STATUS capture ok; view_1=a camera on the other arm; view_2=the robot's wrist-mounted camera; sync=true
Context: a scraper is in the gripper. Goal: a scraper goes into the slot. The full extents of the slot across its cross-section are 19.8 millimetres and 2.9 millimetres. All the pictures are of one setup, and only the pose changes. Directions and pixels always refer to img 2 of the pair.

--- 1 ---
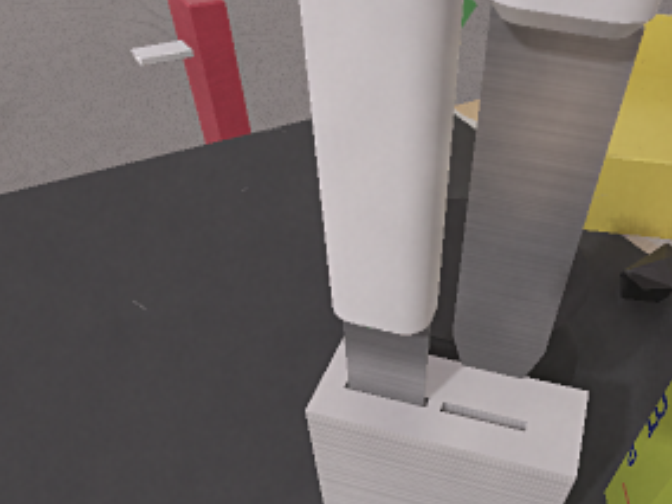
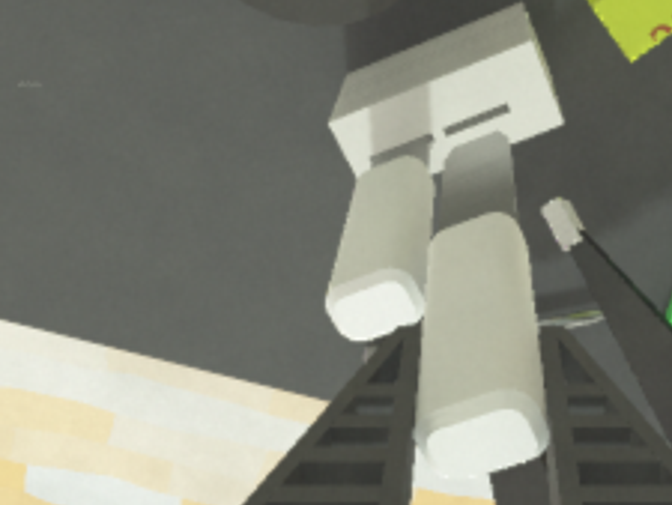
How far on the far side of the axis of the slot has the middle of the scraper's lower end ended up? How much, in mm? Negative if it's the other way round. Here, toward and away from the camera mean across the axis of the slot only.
0.1
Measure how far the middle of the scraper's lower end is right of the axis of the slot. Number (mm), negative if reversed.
-0.2
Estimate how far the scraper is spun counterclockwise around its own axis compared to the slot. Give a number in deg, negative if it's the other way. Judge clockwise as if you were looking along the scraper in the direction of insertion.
0
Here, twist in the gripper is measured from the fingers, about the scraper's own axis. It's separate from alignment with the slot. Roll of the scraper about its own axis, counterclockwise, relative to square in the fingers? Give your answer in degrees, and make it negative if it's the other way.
22
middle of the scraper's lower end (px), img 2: (476, 139)
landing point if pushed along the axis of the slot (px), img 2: (475, 120)

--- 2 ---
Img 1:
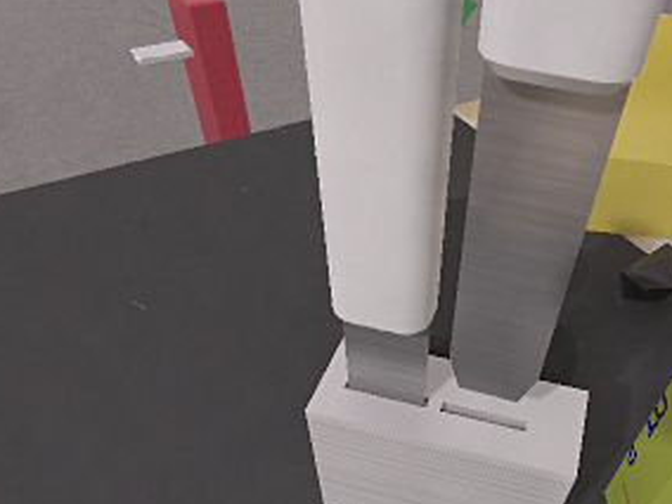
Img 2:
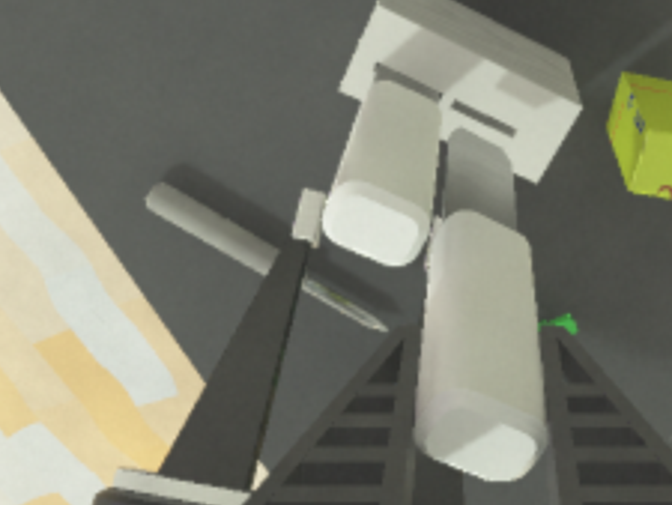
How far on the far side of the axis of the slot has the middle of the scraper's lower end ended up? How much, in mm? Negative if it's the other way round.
1.8
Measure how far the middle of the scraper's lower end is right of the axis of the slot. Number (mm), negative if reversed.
-0.9
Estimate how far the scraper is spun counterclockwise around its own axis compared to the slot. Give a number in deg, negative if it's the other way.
-2
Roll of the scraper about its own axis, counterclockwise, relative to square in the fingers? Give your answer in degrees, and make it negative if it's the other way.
-29
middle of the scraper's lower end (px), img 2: (480, 138)
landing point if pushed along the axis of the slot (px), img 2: (480, 125)
